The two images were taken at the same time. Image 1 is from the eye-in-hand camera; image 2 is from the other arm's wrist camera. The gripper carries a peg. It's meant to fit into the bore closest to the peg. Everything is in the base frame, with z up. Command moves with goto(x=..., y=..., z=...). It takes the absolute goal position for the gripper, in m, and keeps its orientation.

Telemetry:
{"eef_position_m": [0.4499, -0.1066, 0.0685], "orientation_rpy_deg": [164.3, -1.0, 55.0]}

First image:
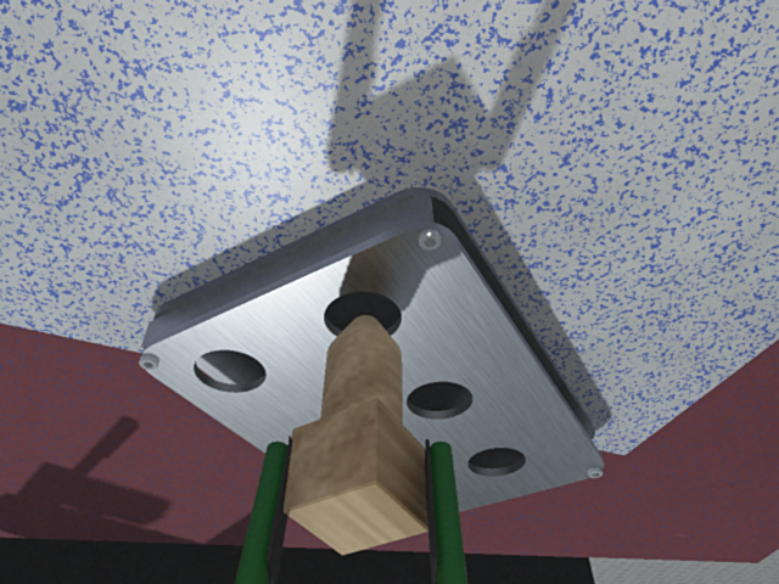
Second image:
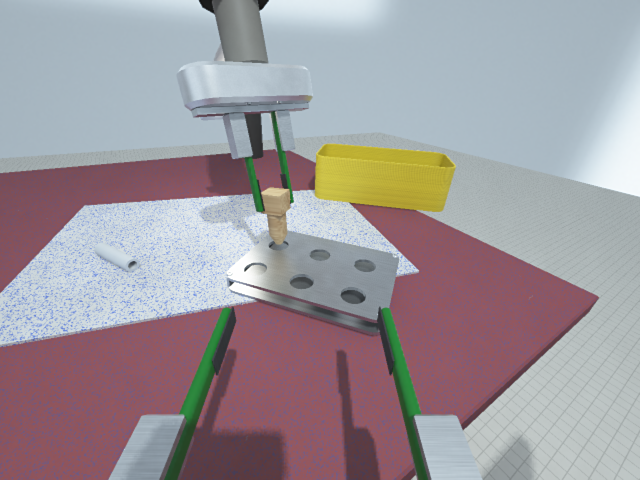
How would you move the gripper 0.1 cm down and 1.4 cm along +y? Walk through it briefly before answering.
Now at [0.4499, -0.1066, 0.0685]
Move by [0.0000, 0.0140, -0.0010]
x: 0.4499 + 0.0000 = 0.4499
y: -0.1066 + 0.0140 = -0.0926
z: 0.0685 - 0.0010 = 0.0675
=> goto(x=0.4499, y=-0.0926, z=0.0675)
